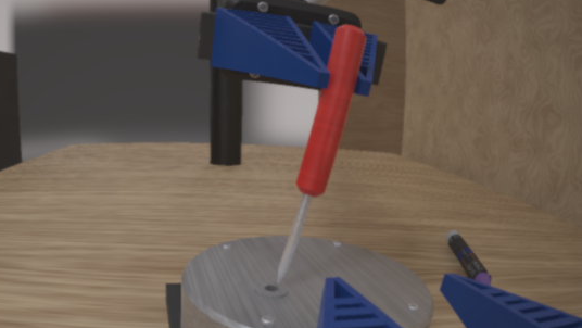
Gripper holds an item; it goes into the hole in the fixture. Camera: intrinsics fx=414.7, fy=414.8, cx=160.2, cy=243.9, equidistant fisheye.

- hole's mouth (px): [271, 288]
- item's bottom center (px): [278, 283]
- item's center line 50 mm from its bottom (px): [322, 147]
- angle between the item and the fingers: 73°
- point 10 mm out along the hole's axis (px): [274, 261]
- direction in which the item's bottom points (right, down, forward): [-0.22, 0.92, 0.33]
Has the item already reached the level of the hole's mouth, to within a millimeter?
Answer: yes
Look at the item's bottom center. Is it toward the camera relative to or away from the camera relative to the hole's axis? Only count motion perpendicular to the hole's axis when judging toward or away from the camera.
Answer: away
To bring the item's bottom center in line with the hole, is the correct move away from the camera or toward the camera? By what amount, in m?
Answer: toward, 0.004 m
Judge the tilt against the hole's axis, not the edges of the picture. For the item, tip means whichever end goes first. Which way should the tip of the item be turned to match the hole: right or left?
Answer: Right
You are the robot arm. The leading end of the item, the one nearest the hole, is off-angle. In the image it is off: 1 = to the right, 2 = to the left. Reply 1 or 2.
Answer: 2
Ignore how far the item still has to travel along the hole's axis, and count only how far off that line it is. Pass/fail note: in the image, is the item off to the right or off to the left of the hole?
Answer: Off to the right
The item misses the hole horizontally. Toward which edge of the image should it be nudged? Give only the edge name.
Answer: left
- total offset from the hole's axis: 0.005 m
